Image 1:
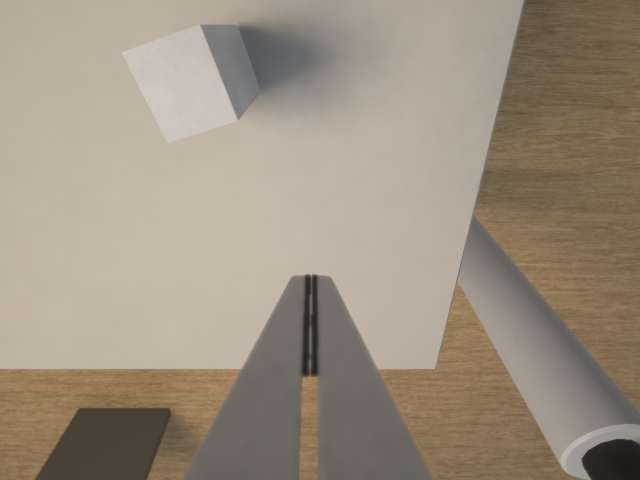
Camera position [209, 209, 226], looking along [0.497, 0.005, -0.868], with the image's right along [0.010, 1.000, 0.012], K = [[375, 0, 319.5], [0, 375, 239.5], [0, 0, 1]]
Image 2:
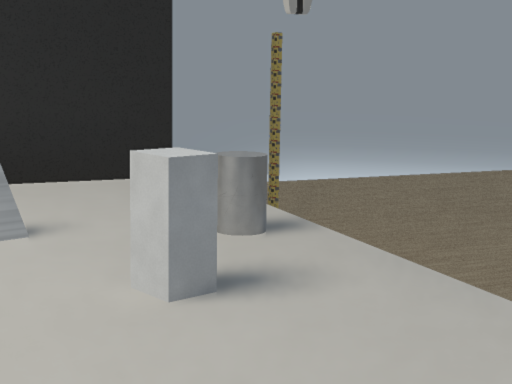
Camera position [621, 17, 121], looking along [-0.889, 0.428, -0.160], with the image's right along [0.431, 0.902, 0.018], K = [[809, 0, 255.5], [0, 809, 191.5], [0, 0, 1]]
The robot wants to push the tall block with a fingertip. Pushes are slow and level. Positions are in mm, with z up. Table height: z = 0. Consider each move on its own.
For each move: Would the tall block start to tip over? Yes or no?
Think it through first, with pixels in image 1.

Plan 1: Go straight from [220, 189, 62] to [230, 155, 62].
Center of mass: [206, 76]
Path: [266, 57] to [183, 85]
The push is 62 mm up, and the edge of the base is 15 mm past the center of mass.
Tipping takes table friction over about 0.2, and most tables have more.
Answer: Yes

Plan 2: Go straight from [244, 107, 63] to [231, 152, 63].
Center of mass: [206, 76]
Path: [74, 123] to [175, 89]
The push is 63 mm up, and the edge of the base is 15 mm past the center of mass.
Tipping takes table friction over about 0.2, and most tables have more.
Answer: Yes
